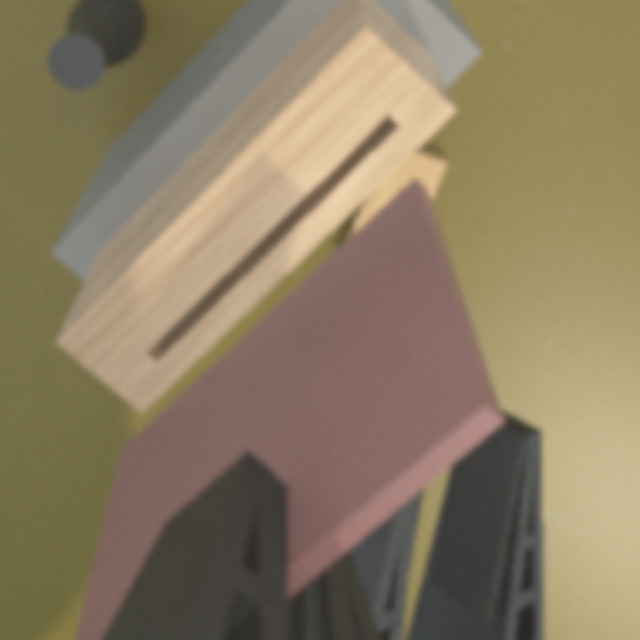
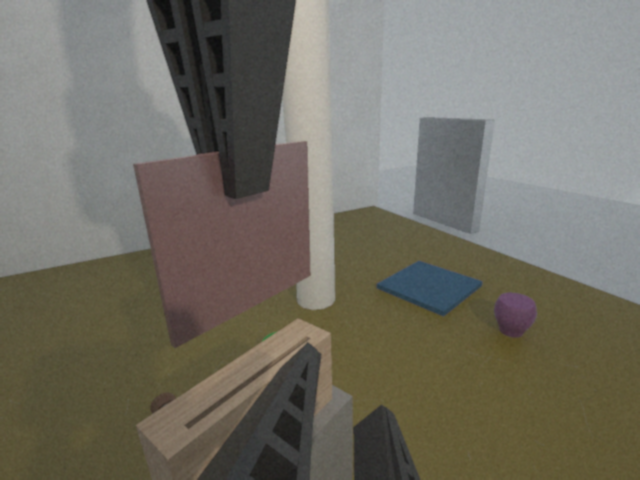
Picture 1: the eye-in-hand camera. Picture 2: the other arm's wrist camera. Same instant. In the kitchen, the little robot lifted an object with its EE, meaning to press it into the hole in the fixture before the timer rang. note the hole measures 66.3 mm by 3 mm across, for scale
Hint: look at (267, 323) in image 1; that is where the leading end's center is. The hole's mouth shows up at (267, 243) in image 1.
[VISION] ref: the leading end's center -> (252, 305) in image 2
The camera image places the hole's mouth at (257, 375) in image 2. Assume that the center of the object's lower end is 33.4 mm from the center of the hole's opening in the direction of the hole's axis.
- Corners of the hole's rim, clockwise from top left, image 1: (145, 352), (388, 114), (400, 125), (157, 362)
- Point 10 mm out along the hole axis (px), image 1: (265, 267)
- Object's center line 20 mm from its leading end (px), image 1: (264, 395)
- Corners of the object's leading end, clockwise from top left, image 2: (171, 345), (306, 274), (310, 276), (176, 348)
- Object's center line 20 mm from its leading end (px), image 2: (247, 259)
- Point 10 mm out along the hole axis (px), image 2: (254, 356)
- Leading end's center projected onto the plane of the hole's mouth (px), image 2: (260, 372)
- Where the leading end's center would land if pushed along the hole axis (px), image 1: (274, 237)
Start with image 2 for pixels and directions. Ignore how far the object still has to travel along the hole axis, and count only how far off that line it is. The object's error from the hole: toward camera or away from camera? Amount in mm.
Away from camera, 1 mm.
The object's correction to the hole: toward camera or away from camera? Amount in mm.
Toward camera, 1 mm.
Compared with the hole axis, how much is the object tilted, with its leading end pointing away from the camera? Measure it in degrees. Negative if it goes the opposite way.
1
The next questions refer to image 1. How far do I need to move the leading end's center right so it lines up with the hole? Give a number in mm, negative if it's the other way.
-1
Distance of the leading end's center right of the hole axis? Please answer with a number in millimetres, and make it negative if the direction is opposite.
1
